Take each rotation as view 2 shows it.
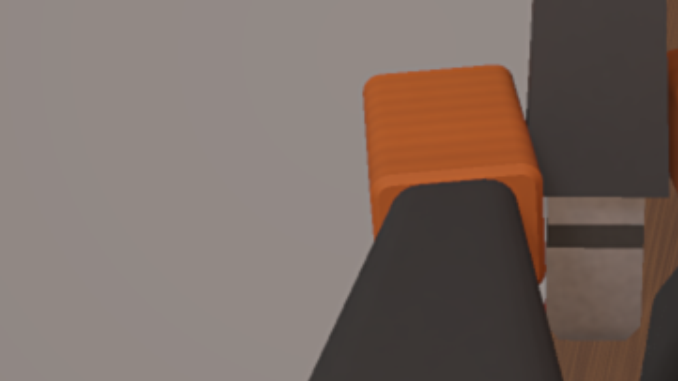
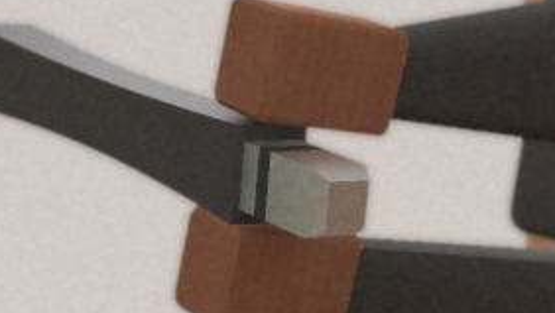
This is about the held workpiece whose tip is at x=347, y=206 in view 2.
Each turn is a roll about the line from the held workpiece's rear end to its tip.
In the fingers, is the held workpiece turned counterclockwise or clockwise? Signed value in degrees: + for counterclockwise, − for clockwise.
7
